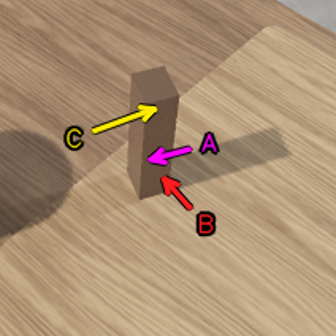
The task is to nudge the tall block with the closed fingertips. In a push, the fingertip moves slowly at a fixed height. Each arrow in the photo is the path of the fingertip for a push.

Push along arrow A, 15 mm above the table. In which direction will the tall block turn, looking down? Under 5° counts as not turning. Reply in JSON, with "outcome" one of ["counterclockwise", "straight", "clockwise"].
{"outcome": "counterclockwise"}
